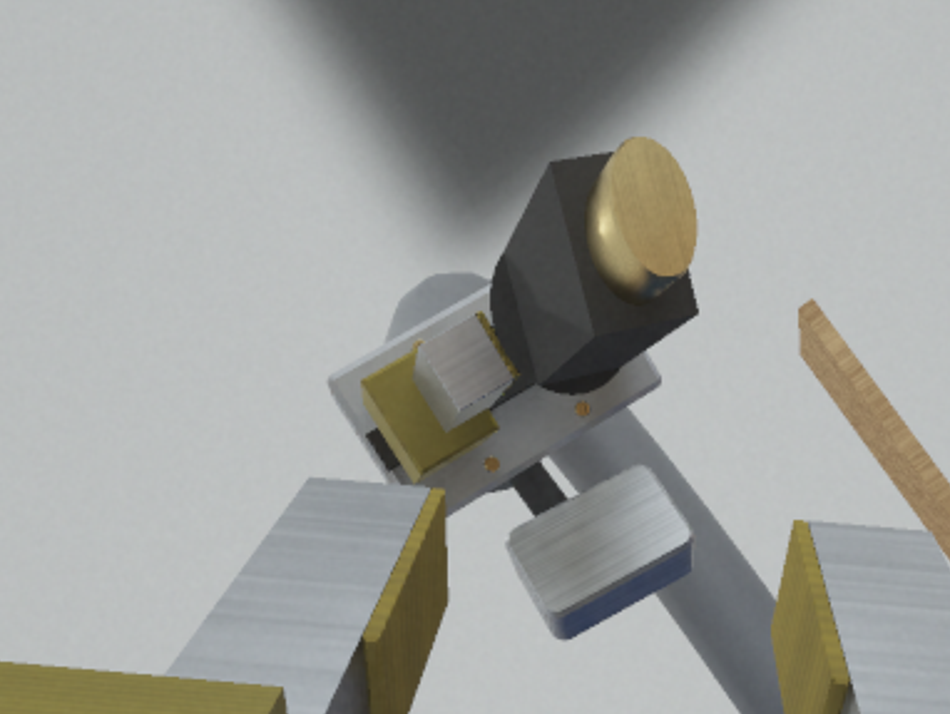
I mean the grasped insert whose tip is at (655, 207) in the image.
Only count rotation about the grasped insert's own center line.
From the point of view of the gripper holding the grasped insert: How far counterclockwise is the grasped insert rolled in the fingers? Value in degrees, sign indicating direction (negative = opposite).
17
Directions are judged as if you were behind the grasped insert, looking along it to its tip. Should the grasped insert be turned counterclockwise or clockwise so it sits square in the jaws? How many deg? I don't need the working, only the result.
Clockwise, 17°
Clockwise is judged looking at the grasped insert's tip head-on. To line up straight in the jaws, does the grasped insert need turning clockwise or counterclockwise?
Counterclockwise
